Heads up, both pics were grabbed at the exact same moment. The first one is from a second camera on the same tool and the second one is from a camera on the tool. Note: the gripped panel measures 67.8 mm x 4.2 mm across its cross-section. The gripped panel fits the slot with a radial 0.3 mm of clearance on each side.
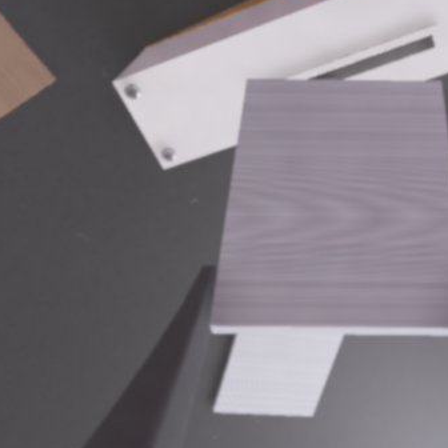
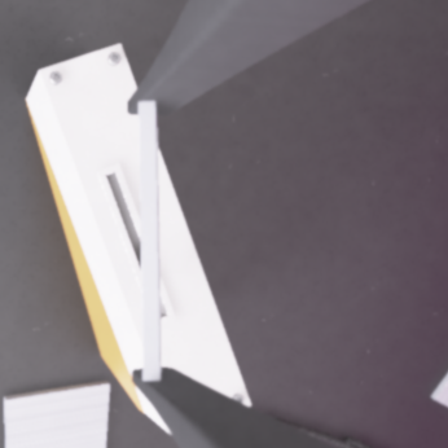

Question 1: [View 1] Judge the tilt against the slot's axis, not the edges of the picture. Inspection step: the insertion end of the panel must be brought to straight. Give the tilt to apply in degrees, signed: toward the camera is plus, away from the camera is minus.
-20.4°
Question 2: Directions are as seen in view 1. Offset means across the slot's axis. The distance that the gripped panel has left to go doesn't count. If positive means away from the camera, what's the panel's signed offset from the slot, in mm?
-1.5 mm
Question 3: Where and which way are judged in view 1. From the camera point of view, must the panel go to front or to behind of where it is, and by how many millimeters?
To behind, 1.5 mm
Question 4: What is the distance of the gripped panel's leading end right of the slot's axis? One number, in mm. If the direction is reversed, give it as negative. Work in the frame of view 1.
-0.6
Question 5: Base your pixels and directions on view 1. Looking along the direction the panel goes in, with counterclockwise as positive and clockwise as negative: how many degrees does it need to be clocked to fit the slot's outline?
20.0°
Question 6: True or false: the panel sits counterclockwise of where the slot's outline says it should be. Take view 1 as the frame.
False.
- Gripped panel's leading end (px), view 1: (344, 84)
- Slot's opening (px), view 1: (345, 71)
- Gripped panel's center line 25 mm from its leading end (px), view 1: (343, 134)
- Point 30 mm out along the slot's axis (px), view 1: (345, 99)
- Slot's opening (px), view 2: (137, 246)
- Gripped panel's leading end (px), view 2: (154, 244)
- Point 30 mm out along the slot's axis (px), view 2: (161, 245)
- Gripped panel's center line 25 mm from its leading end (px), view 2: (153, 243)
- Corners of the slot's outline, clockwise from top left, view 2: (105, 175), (115, 171), (168, 315), (159, 319)
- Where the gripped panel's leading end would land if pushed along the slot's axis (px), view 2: (140, 244)
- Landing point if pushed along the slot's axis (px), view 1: (344, 67)
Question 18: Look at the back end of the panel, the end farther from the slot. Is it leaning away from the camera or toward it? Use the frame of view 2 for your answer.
Toward it
